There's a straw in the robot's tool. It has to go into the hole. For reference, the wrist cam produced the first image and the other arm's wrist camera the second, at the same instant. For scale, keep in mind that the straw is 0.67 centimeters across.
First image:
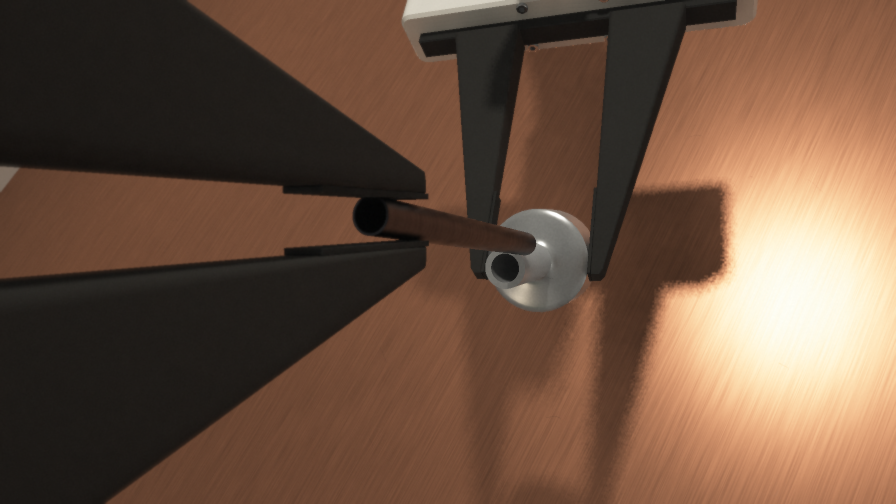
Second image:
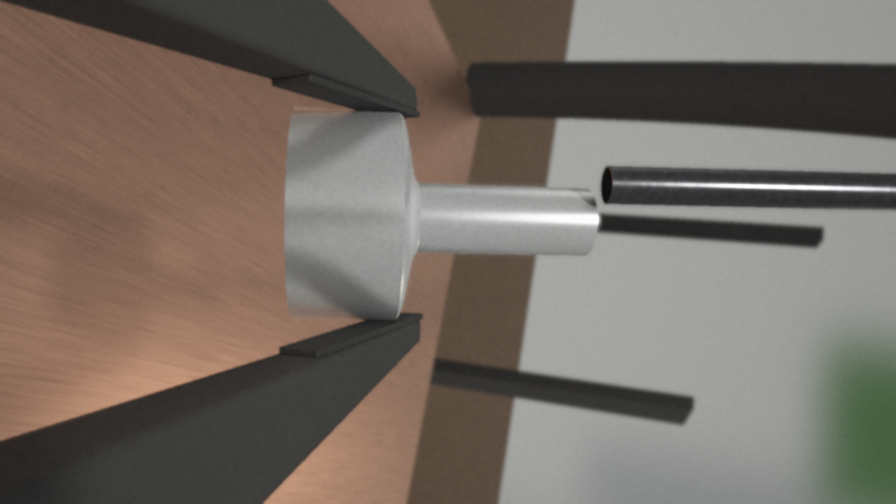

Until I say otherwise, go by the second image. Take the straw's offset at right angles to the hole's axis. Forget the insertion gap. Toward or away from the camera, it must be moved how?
Away from the camera
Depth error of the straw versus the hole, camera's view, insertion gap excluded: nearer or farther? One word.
nearer
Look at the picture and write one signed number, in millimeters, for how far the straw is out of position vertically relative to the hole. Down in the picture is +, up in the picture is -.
-6.7 mm
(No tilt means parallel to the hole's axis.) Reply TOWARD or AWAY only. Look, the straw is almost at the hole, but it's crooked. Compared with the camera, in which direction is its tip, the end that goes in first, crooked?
AWAY
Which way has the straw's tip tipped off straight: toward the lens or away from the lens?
Away from the lens, by 5°.
